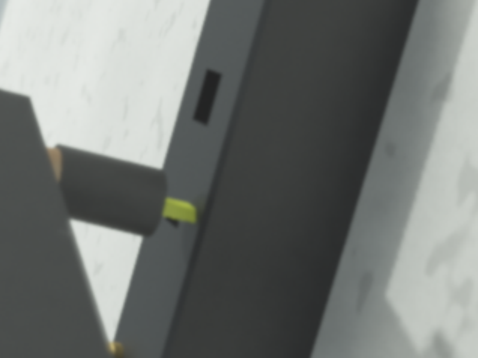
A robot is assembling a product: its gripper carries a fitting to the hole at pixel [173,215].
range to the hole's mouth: 16.1 cm
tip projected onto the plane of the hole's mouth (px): (191, 212)

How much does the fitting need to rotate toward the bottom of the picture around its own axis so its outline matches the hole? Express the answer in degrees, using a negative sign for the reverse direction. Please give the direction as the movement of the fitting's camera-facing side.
-0.3
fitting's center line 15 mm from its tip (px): (76, 184)

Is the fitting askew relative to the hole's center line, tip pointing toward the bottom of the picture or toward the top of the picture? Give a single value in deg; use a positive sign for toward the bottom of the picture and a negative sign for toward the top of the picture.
0.0
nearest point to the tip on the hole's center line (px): (172, 215)

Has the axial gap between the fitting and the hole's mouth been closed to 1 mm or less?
yes

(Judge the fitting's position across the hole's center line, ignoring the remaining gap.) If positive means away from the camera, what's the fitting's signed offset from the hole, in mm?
-7 mm
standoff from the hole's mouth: 0 mm
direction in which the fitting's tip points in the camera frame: [0.96, 0.24, 0.18]
